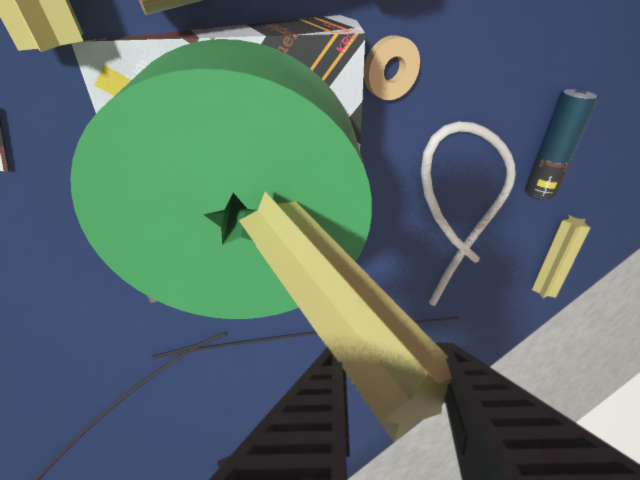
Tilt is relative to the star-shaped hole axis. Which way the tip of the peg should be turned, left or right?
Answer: It should be turned to the right.
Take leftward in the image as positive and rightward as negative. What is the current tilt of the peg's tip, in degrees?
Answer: 25°
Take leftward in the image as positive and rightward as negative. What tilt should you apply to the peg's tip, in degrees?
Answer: -25°
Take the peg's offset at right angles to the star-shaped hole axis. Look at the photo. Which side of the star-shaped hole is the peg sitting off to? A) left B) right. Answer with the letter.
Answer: B
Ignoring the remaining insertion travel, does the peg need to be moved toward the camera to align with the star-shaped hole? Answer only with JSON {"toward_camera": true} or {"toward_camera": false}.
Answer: {"toward_camera": false}
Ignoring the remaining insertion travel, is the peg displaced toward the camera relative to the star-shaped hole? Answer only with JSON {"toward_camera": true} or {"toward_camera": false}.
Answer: {"toward_camera": true}
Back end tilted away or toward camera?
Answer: toward
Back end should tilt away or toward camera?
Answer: away
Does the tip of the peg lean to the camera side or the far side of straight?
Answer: It leans to the far side, by 7°.
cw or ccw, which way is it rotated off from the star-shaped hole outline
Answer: ccw
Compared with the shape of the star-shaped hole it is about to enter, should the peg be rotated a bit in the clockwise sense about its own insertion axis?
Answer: Yes
